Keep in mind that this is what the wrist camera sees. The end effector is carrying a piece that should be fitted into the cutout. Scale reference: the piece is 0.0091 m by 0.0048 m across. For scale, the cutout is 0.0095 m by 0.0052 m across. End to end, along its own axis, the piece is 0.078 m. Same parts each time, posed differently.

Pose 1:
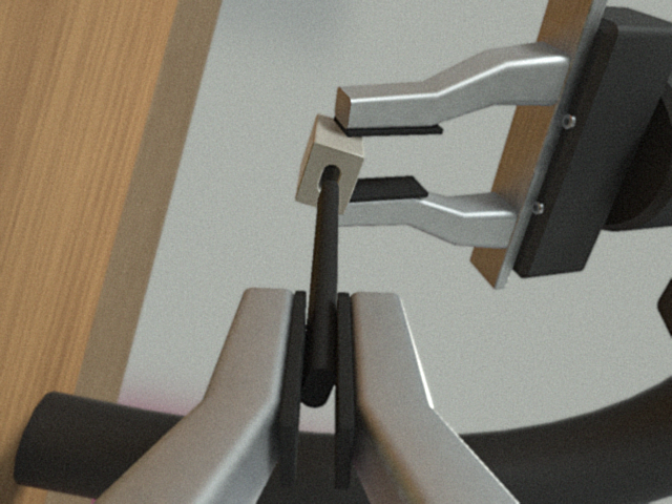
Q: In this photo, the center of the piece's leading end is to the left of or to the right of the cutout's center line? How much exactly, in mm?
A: Left, 0.1 mm
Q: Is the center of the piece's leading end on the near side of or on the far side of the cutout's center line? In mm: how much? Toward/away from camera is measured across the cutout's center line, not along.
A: 0.0 mm
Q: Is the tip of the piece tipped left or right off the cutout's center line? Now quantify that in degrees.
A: Right, 0.1°
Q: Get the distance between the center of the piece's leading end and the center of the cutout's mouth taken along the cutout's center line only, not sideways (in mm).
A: 10.6 mm

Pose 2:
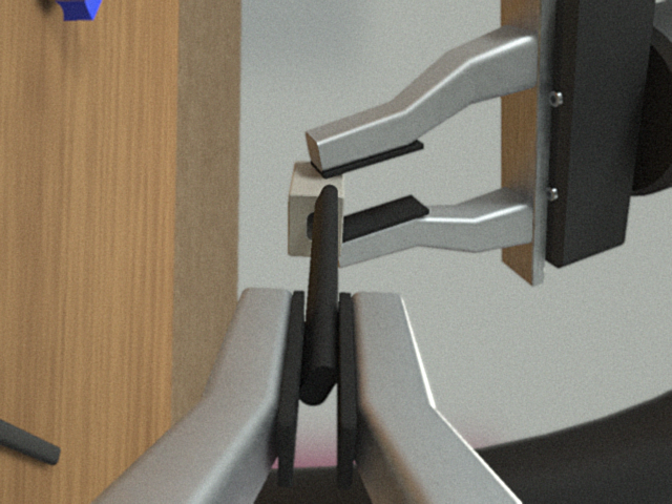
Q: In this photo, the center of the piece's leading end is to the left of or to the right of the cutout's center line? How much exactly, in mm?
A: Right, 2.7 mm
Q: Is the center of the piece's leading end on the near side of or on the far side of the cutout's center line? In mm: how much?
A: Near side, 9.4 mm
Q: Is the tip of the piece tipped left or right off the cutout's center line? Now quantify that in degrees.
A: Right, 0.1°
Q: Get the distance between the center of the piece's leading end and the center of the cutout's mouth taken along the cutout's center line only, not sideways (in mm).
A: 0.2 mm

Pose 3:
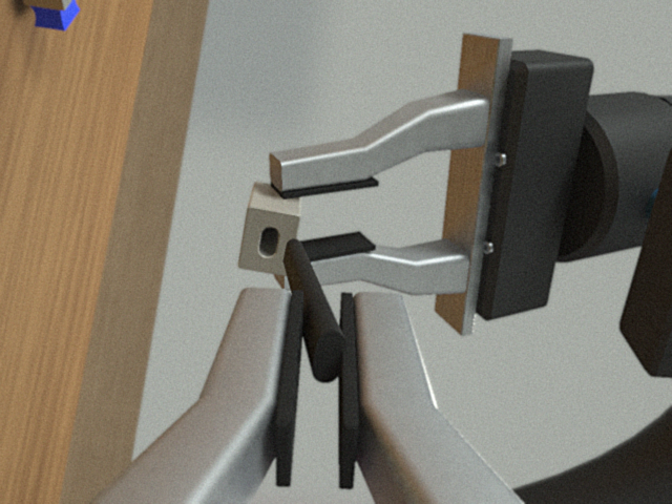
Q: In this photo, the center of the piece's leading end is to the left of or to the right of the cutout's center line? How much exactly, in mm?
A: Right, 7.3 mm
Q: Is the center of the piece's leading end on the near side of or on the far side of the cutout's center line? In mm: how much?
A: Far side, 0.9 mm
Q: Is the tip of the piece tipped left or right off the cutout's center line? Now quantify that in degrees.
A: Left, 4.0°
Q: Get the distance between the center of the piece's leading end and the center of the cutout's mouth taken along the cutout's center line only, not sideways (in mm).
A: 5.3 mm
